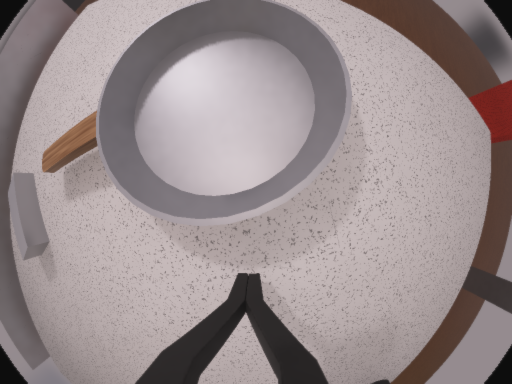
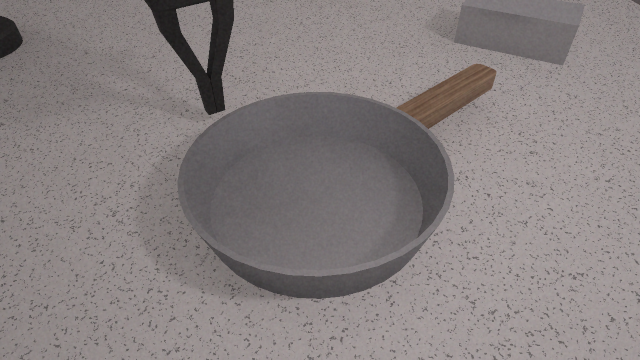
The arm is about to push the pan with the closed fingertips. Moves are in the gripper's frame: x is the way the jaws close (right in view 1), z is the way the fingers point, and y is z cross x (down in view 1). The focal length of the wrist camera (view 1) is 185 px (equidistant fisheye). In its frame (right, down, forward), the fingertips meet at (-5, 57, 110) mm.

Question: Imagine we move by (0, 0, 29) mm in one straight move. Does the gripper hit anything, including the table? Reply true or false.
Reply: true

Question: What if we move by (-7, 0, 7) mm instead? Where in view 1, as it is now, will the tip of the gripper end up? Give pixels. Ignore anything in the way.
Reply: (238, 274)
